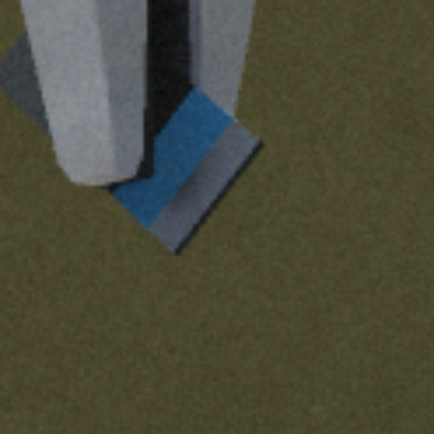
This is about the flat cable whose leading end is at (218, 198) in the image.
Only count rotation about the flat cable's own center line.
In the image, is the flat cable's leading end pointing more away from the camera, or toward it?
toward
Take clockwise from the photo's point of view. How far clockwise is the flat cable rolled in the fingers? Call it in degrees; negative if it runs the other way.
16
